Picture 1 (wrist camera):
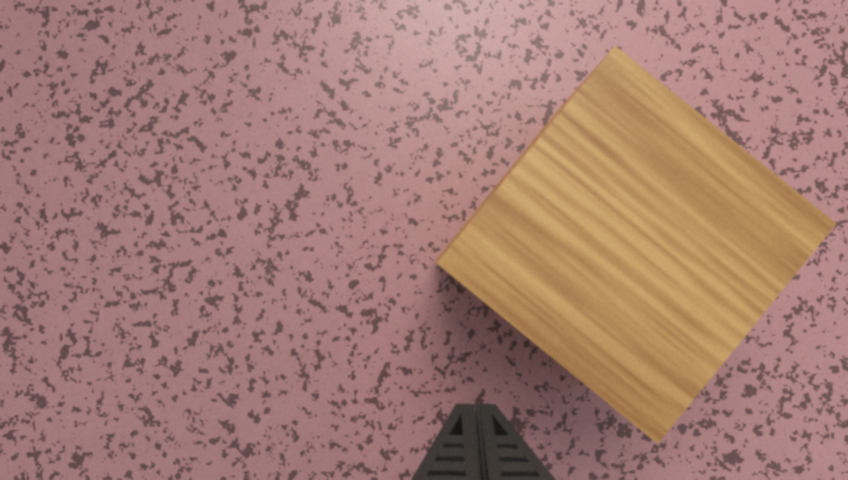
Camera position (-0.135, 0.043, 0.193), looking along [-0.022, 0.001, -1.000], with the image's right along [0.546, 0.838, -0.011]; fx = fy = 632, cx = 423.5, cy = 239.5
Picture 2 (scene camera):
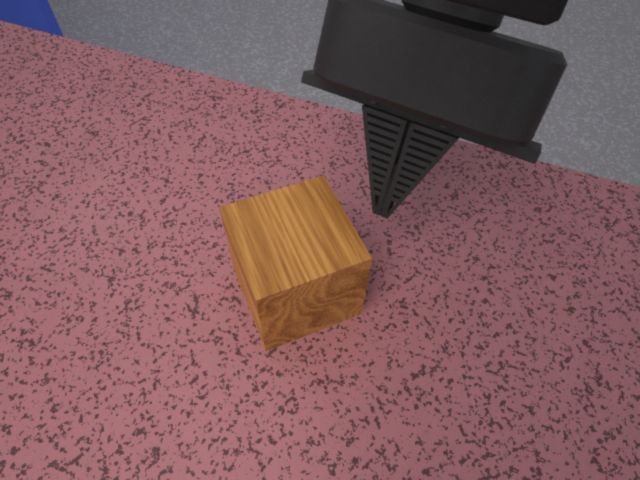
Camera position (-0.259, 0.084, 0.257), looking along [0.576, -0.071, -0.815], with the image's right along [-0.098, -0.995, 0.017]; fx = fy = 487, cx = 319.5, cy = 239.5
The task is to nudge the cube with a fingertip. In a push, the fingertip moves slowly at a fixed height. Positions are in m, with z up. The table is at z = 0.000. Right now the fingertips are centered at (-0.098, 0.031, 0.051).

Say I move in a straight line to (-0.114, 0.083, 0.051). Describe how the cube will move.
It slides along with almost no turn.
